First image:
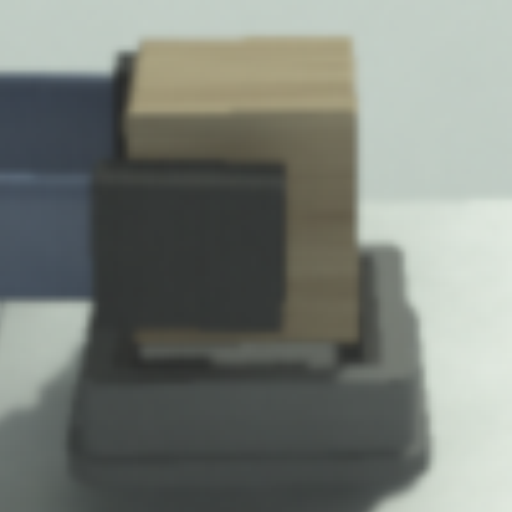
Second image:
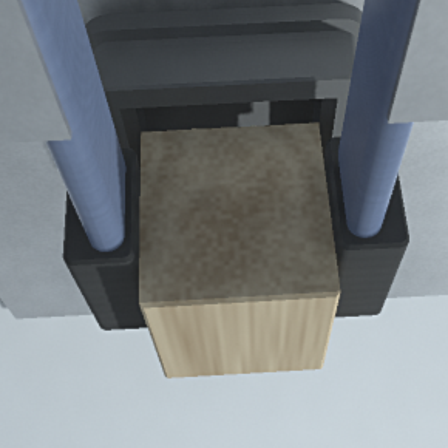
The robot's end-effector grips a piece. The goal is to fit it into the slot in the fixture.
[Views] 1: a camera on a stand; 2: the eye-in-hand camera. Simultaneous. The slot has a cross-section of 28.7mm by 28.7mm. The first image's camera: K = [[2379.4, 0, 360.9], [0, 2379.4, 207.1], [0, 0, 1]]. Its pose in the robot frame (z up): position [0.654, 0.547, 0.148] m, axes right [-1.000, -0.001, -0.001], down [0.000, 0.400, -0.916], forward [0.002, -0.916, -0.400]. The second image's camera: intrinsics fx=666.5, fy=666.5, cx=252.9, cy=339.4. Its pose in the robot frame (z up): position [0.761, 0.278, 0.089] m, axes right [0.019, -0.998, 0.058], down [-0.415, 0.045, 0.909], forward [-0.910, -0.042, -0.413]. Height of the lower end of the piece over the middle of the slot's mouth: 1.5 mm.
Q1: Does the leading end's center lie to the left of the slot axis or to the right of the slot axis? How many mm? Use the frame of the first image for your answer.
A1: 0.1 mm right
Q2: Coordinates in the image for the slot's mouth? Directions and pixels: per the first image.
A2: (249, 308)
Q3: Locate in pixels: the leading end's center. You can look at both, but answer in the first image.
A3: (249, 297)
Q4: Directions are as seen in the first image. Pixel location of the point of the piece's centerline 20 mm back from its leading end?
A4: (246, 151)
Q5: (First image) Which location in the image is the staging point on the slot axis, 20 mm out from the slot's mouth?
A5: (246, 163)
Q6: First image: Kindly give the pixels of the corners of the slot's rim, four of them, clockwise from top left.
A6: (142, 262), (359, 259), (365, 359), (129, 362)
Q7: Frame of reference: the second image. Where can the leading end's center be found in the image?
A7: (233, 180)
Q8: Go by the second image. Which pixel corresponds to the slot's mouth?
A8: (232, 173)
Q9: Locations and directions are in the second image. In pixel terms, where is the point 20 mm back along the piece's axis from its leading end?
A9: (239, 282)
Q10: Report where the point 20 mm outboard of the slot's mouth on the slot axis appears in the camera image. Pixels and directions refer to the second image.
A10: (238, 274)
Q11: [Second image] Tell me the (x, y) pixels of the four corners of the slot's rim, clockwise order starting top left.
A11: (135, 117), (323, 108), (310, 217), (160, 225)
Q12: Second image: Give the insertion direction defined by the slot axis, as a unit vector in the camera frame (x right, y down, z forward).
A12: [-0.06, -0.91, 0.41]
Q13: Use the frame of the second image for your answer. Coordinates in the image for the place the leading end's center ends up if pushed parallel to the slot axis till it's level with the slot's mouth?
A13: (232, 173)
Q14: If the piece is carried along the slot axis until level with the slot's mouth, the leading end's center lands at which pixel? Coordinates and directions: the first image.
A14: (250, 308)
